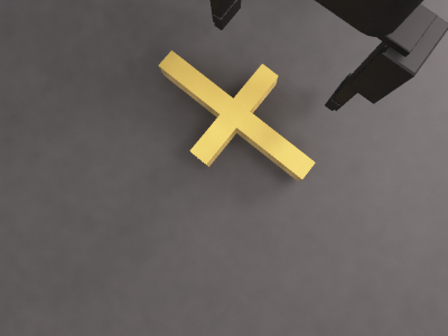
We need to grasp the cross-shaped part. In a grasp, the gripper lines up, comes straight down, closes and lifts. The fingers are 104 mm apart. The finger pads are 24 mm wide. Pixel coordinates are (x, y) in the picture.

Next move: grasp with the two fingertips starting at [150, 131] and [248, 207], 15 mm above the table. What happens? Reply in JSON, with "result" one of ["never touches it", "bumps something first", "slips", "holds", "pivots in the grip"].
{"result": "holds"}
